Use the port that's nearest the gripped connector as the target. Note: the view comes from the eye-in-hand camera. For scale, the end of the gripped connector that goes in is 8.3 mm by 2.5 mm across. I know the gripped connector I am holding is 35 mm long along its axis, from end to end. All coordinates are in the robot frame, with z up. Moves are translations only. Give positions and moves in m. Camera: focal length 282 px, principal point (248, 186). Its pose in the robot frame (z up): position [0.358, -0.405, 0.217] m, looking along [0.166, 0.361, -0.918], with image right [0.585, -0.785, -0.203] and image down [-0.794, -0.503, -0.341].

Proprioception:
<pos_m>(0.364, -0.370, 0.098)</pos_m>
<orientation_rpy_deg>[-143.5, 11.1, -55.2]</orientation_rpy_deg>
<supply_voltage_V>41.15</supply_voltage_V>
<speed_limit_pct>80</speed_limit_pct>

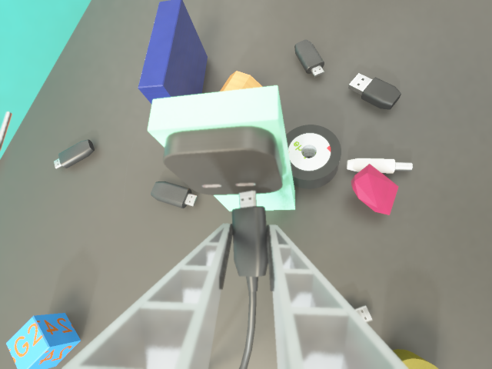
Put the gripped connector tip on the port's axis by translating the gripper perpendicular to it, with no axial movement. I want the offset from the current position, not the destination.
(0.000, 0.000, 0.003)
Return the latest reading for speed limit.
80%
